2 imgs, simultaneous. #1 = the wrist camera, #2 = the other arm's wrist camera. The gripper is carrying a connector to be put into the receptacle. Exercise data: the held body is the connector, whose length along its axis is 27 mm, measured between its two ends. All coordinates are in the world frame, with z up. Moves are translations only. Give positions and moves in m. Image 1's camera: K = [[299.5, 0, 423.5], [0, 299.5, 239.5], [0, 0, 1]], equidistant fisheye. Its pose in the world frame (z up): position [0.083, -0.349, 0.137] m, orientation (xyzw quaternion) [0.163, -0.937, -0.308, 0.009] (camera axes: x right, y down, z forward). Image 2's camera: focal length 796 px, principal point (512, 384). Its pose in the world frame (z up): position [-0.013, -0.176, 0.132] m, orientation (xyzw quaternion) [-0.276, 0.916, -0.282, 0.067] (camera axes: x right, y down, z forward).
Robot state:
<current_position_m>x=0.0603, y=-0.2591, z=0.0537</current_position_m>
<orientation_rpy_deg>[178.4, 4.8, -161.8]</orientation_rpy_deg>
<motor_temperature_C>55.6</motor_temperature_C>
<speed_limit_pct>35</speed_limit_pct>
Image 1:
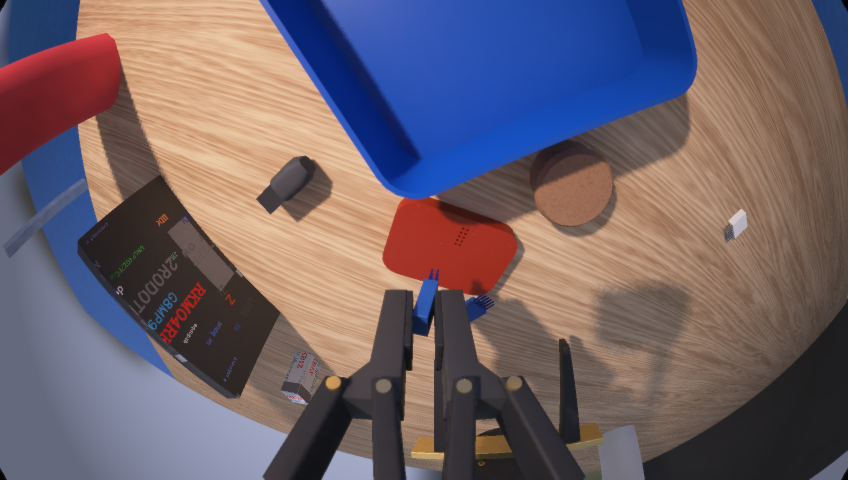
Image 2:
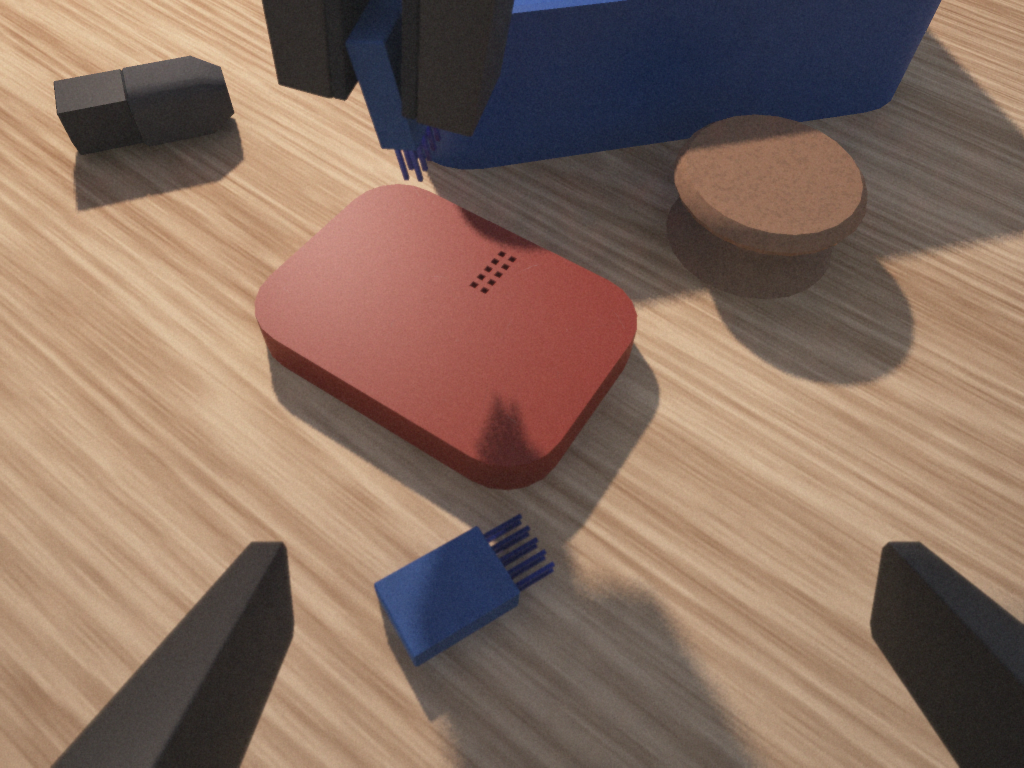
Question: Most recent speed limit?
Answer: 35%

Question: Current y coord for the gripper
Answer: -0.2591
